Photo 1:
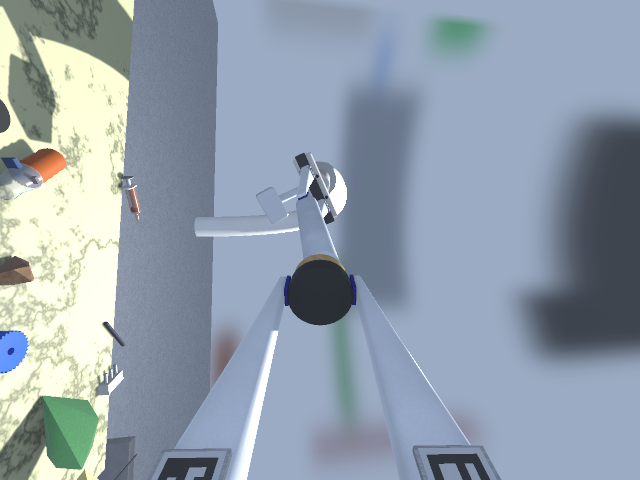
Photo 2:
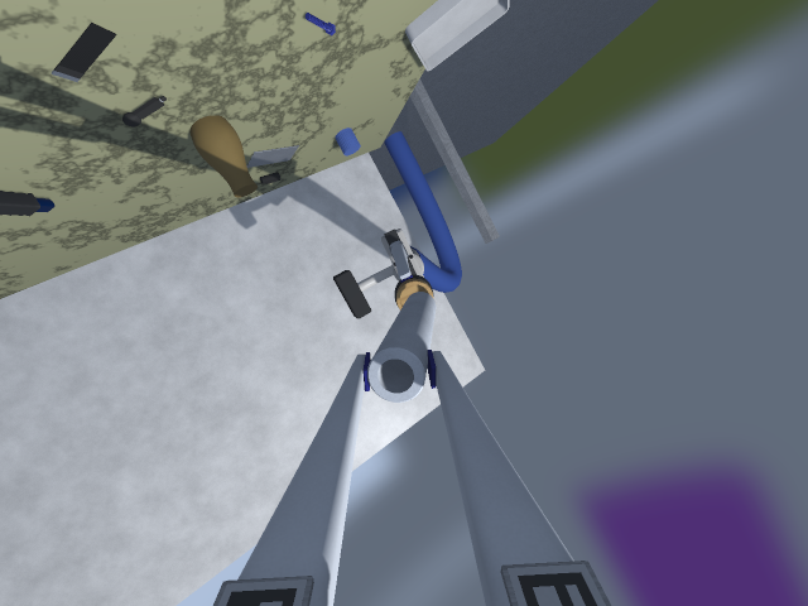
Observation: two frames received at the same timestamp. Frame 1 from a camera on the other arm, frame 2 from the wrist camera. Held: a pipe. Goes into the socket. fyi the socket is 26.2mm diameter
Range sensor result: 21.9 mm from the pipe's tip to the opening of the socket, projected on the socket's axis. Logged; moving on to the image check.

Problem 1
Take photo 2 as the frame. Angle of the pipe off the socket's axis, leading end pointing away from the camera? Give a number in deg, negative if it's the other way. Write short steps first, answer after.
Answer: Leading end at [420, 306]
50 mm back along its center line: [414, 323]
If it were straight, that would be at [426, 327]
The difference has a component of 6.7 px closer to the camera
At about 1.43 px/mm, that's 6.7 / 1.43 = 4.7 mm
Its rear end leans asin(4.7 / 50) = 5° that way, so its leading end points farther from the camera
Answer: 5
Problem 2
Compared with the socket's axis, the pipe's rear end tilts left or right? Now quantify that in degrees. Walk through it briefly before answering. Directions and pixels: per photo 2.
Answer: Leading end at [420, 306]
50 mm back along its center line: [414, 323]
If it were straight, that would be at [426, 327]
The difference has a component of 10.0 px left
At about 1.51 px/mm, that's 10.0 / 1.51 = 6.6 mm
Its rear end leans asin(6.6 / 50) = 8° that way, so its leading end points right
Answer: 8° left
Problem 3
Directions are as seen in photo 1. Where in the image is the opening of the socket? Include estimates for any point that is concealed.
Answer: [320, 277]
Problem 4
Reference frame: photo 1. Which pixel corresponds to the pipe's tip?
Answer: [322, 266]
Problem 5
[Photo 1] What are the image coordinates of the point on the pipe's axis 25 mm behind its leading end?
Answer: [318, 250]
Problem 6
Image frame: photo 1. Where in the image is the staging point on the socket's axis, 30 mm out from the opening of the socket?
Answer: [319, 258]
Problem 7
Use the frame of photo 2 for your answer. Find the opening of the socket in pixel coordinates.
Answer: [415, 299]
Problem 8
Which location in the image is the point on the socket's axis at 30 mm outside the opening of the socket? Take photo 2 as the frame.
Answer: [417, 309]
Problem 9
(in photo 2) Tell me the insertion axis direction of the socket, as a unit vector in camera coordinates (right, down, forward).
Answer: [-0.03, -0.26, 0.97]
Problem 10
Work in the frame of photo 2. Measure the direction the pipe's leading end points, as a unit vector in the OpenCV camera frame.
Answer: [0.12, -0.20, 0.97]
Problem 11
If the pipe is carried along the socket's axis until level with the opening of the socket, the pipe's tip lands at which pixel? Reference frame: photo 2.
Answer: [418, 300]
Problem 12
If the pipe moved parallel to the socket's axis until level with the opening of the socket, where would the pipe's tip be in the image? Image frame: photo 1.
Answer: [323, 281]
